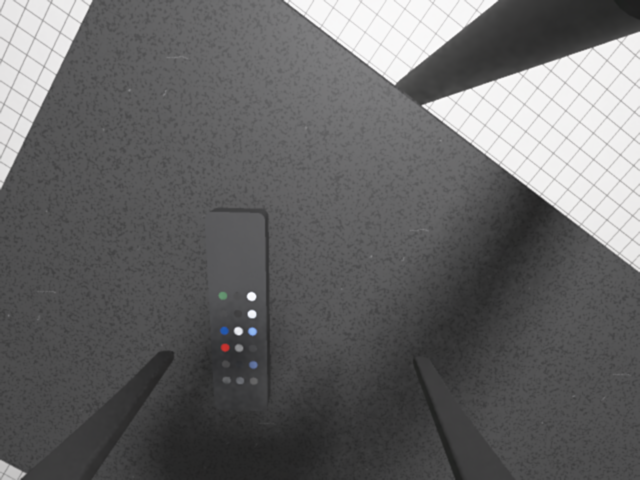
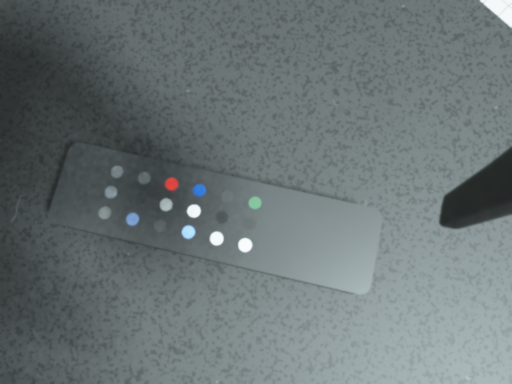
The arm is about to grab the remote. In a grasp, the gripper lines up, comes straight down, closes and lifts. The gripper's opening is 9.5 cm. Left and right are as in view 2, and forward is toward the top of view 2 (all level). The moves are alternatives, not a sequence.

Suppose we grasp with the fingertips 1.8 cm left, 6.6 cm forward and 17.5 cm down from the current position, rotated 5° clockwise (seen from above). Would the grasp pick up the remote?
Yes.

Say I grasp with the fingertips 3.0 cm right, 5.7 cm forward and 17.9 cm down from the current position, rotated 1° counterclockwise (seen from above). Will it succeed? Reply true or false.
true

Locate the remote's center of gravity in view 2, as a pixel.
(216, 218)

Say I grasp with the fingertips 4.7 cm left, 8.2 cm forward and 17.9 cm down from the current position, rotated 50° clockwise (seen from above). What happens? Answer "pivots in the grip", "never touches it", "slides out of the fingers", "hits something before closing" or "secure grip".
hits something before closing

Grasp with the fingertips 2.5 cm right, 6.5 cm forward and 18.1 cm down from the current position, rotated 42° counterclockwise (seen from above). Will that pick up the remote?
No.

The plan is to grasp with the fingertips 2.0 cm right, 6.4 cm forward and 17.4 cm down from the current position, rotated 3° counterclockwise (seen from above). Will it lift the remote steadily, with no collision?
Yes.

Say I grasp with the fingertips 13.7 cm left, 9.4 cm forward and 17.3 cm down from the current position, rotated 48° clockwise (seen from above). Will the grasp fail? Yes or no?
Yes

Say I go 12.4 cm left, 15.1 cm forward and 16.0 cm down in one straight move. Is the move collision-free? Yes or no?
Yes

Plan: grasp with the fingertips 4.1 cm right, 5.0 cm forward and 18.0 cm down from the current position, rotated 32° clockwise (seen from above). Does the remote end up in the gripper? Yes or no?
No

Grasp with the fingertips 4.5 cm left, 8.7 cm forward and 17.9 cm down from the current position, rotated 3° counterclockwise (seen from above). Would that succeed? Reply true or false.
true
